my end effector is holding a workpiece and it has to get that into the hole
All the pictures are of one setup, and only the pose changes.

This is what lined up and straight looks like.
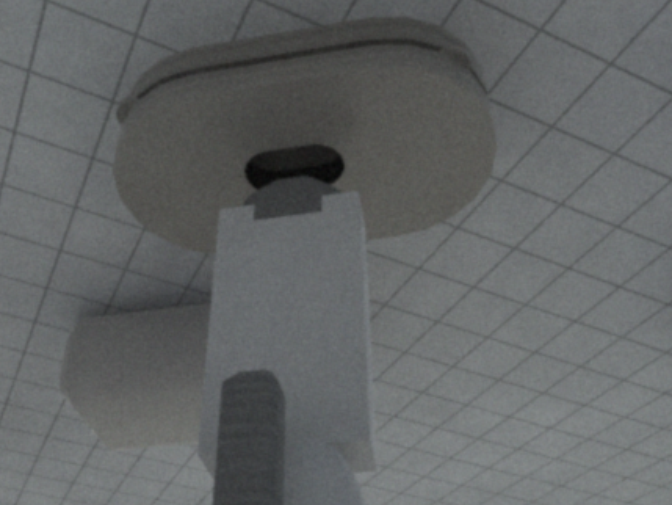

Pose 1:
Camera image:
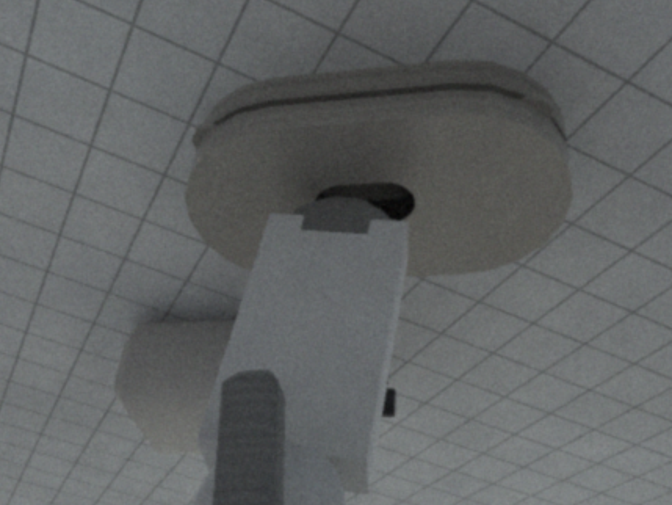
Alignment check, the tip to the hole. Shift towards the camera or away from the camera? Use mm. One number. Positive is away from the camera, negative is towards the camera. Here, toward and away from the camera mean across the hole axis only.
+0.2
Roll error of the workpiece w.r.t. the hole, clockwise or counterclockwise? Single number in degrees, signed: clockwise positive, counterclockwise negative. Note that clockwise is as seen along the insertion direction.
+4
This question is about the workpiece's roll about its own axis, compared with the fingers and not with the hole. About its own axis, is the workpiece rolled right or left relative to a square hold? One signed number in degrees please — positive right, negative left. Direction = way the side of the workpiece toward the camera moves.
+4
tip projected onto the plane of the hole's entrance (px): (346, 202)

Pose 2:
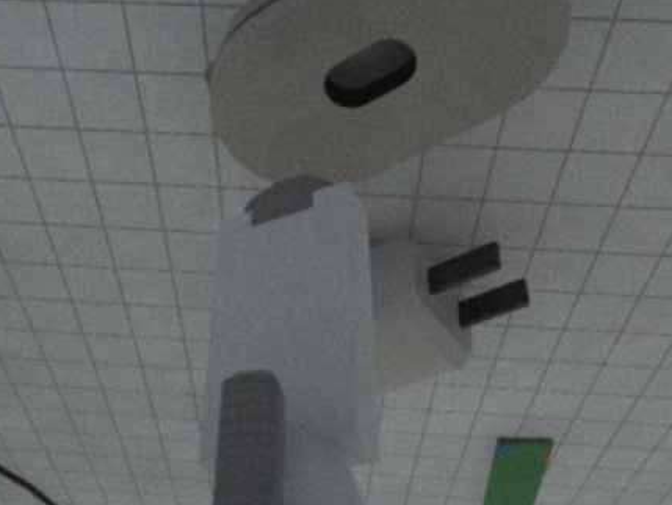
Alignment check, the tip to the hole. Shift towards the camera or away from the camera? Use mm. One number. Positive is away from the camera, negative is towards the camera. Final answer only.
-7.6
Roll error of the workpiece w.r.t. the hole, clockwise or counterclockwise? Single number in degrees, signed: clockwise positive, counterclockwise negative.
+12
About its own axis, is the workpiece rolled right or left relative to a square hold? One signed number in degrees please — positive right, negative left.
-13
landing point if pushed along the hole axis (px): (301, 112)

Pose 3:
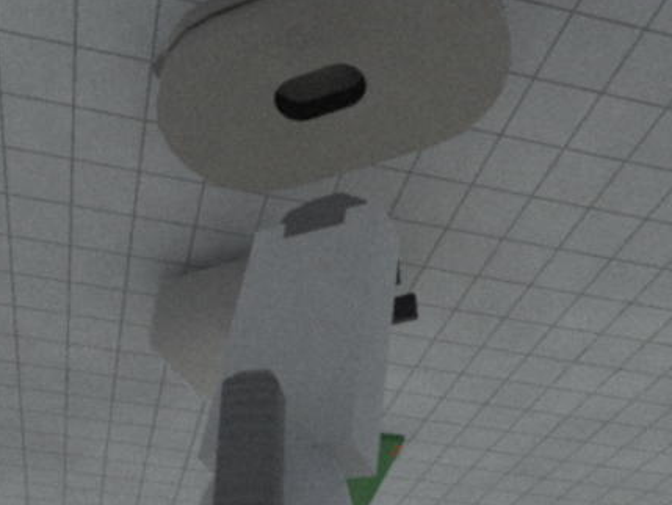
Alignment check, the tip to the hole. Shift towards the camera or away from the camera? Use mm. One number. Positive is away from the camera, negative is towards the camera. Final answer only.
-5.0
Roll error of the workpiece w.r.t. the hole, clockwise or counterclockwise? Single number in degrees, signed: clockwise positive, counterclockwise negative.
-3
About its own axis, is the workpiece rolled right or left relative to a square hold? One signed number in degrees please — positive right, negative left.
-15
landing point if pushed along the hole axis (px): (330, 118)

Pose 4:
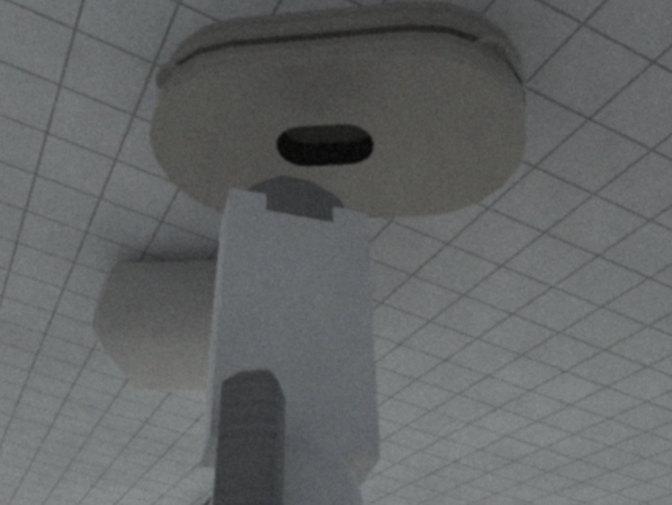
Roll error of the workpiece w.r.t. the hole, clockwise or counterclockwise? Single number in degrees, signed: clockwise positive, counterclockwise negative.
+25
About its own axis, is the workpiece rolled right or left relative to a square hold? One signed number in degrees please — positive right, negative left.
+25
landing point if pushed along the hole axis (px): (300, 142)
